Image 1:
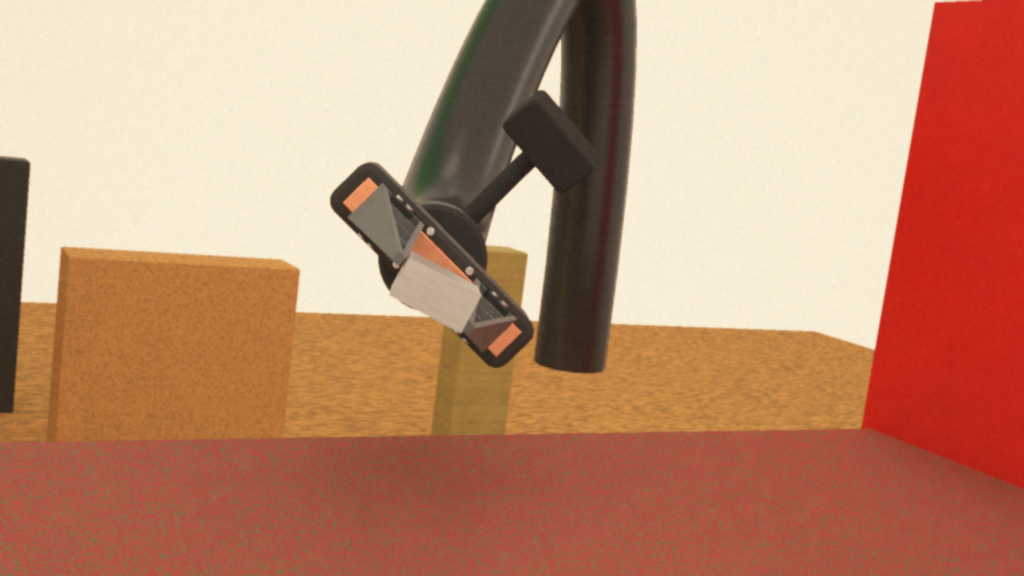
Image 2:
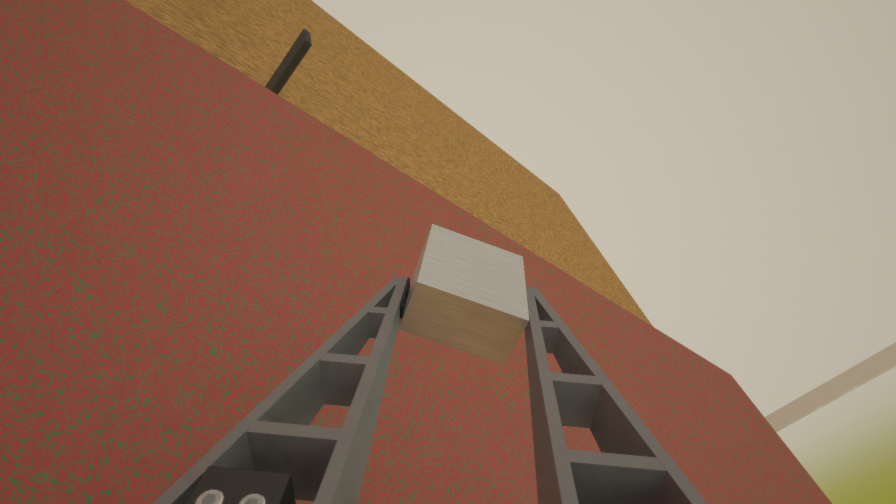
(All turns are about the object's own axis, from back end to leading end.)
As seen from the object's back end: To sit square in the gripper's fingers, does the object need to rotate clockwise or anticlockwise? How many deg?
Anticlockwise, 17.1 deg
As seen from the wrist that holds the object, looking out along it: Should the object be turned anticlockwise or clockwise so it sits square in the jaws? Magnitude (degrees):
Anticlockwise, 17.1 deg
